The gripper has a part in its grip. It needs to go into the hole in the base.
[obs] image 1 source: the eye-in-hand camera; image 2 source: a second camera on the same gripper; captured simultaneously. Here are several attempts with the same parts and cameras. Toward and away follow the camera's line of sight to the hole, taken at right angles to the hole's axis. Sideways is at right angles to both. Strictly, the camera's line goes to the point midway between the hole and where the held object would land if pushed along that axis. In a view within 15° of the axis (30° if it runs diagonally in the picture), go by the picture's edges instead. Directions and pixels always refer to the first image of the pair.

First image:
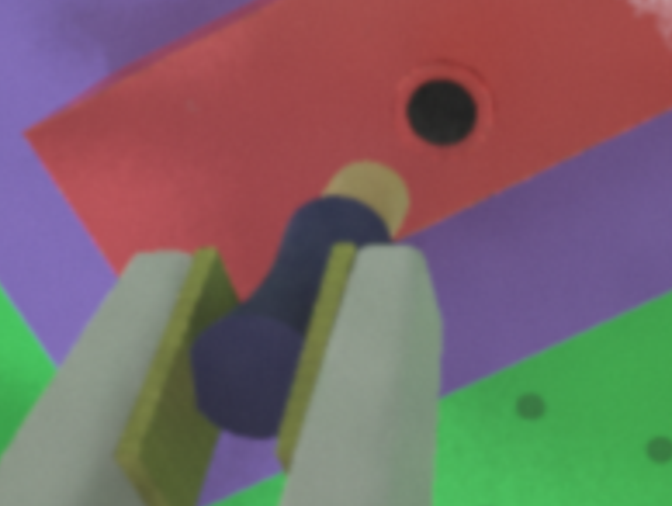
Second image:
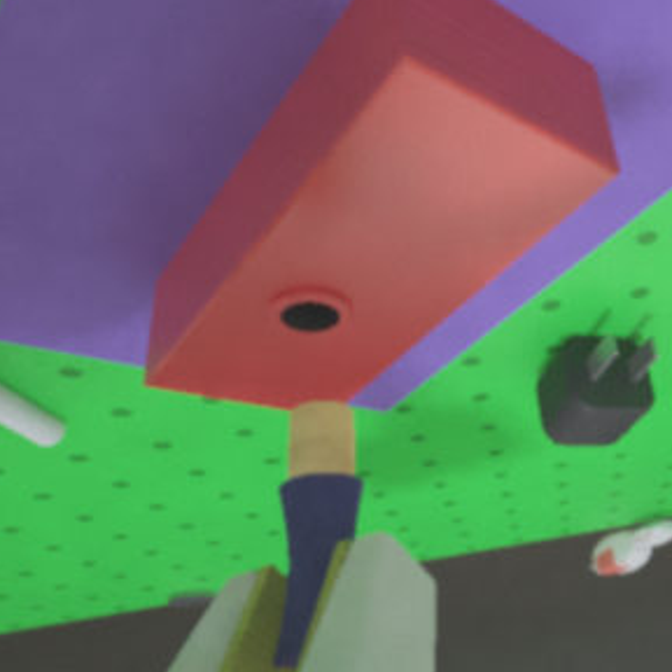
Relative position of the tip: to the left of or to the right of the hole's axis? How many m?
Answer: left, 0.0021 m
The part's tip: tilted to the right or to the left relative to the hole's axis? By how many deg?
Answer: 0°
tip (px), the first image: (369, 197)
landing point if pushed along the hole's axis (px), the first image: (411, 130)

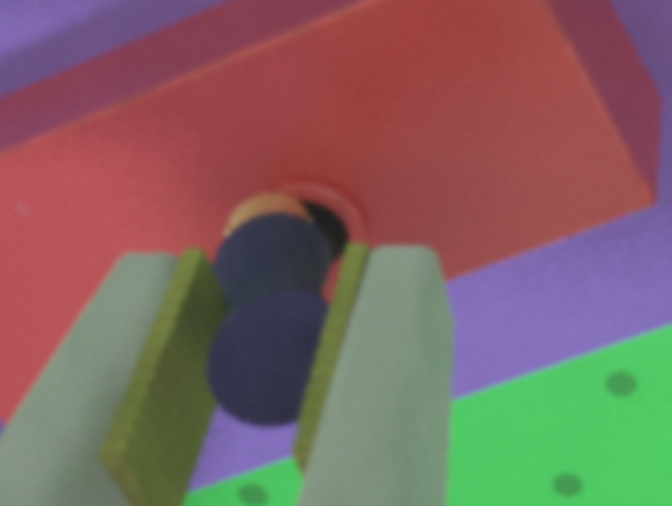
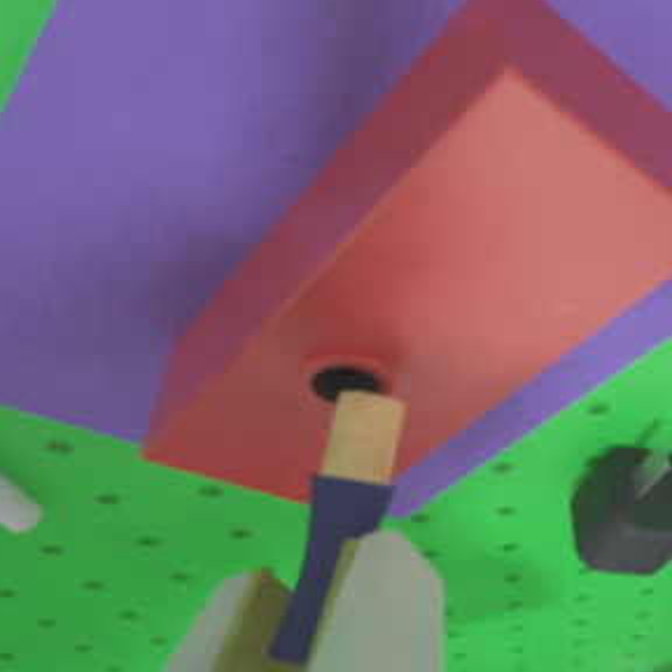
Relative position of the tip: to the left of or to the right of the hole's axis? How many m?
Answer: left, 0.0040 m
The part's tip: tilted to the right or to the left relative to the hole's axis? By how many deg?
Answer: left, 11°
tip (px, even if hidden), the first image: (268, 232)
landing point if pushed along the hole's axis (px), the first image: (275, 220)

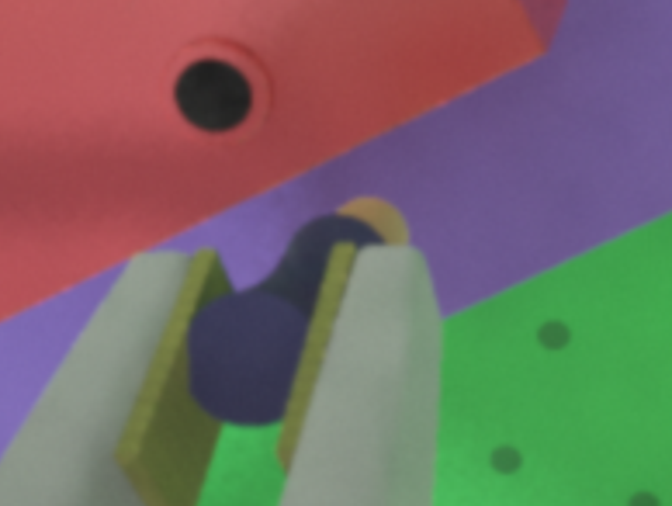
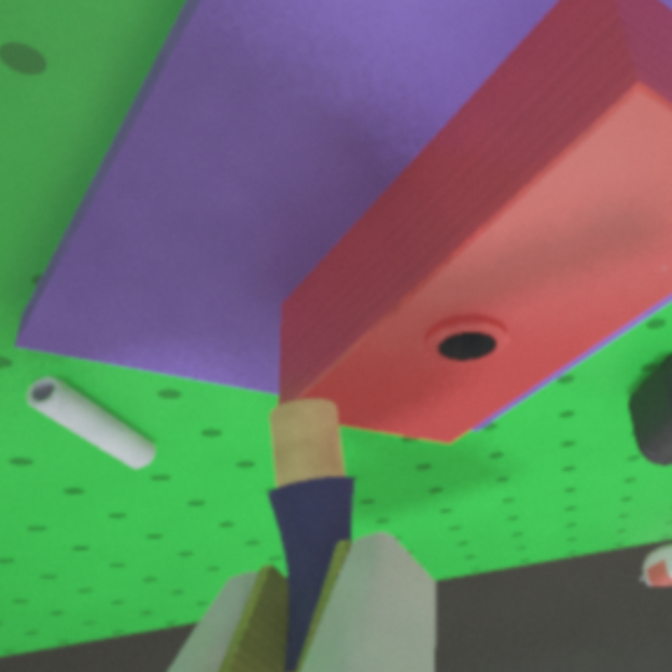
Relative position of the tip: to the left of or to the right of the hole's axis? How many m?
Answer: right, 0.0210 m
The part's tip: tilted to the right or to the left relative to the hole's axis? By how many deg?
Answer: 0°
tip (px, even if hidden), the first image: (369, 235)
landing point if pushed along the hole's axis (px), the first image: (391, 199)

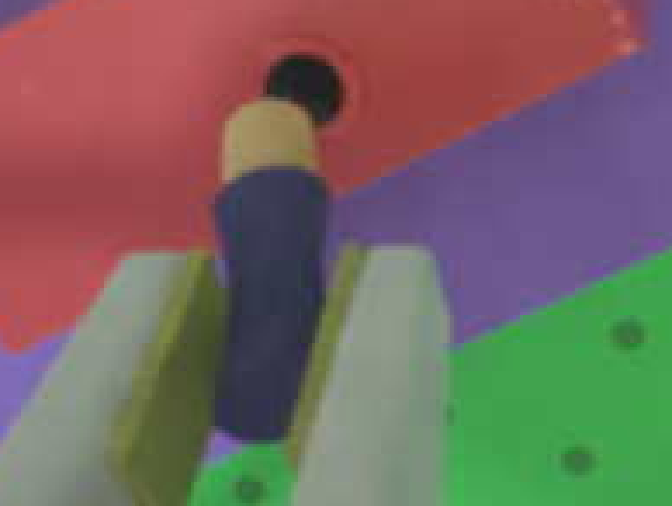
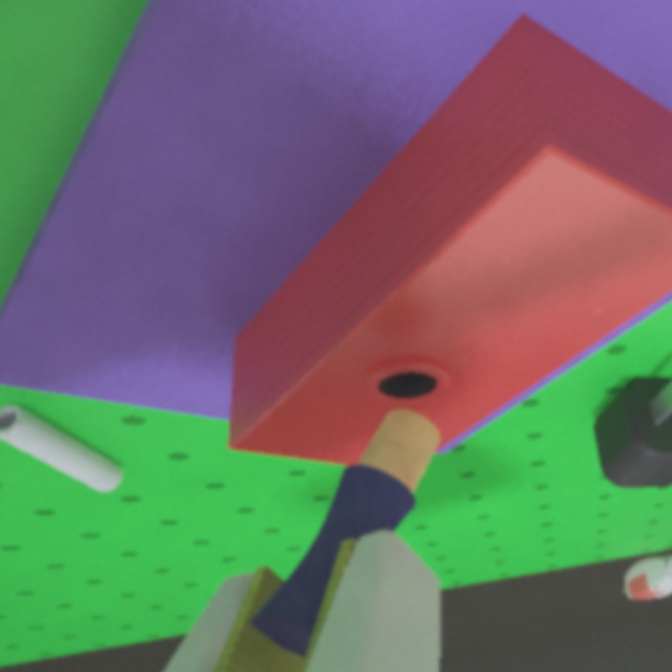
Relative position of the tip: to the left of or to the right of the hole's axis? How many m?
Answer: left, 0.0013 m
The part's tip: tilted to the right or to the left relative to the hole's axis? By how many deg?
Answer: left, 19°
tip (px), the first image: (268, 129)
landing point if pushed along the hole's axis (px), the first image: (294, 102)
